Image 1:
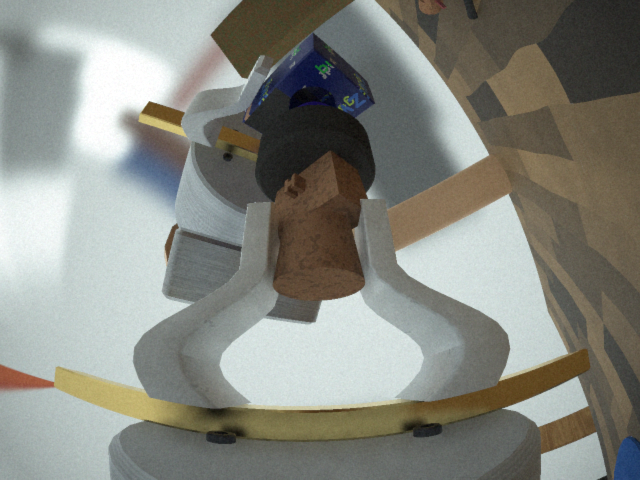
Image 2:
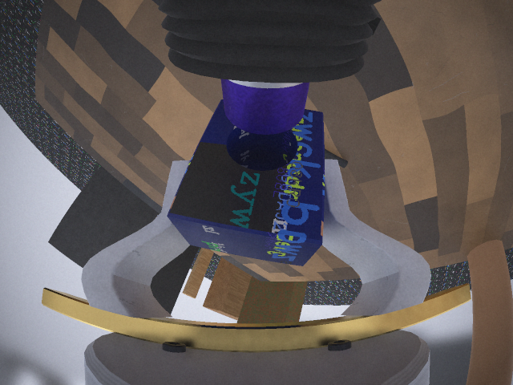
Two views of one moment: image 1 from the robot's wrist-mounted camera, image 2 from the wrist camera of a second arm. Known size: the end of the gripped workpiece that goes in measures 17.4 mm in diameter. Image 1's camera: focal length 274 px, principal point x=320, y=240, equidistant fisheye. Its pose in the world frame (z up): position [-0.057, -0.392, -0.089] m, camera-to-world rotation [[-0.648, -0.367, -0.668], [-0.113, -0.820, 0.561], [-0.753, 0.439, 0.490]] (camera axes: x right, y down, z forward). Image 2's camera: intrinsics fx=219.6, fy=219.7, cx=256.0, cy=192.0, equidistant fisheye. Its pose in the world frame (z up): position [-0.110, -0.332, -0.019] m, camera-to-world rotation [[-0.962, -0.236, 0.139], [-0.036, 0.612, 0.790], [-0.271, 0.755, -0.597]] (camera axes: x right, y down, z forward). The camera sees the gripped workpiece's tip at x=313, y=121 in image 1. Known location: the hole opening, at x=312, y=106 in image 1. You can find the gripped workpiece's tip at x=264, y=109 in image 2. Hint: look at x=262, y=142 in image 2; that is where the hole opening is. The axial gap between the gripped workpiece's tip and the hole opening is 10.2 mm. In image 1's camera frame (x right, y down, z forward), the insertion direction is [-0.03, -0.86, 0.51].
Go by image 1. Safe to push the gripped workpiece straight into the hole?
Yes. It's lined up and straight, so push it straight in.
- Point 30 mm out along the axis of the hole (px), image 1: x=313, y=158
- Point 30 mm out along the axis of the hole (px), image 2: x=266, y=22
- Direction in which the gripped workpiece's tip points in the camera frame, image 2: [-0.01, 0.53, 0.85]
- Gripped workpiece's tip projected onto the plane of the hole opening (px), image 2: x=262, y=141
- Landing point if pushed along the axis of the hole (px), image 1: x=313, y=106
